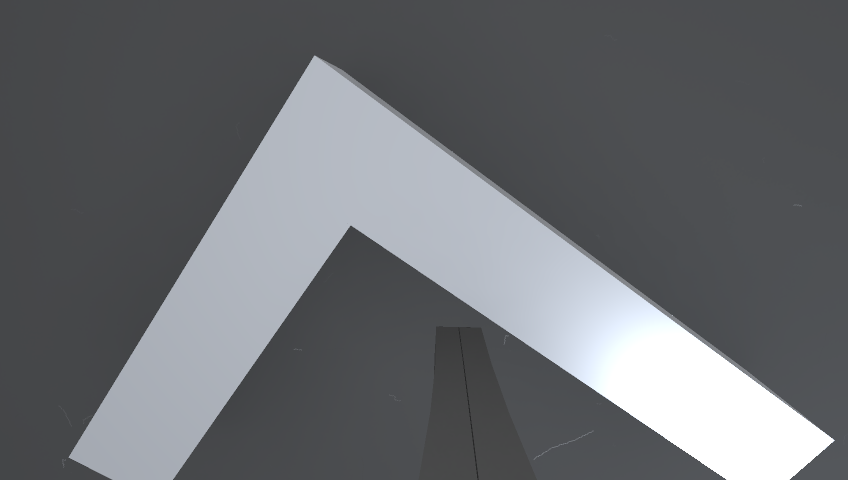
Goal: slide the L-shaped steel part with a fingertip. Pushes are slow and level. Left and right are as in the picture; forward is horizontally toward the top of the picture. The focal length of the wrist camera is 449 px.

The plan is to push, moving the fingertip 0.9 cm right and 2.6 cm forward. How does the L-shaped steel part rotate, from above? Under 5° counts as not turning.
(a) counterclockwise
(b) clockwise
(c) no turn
a
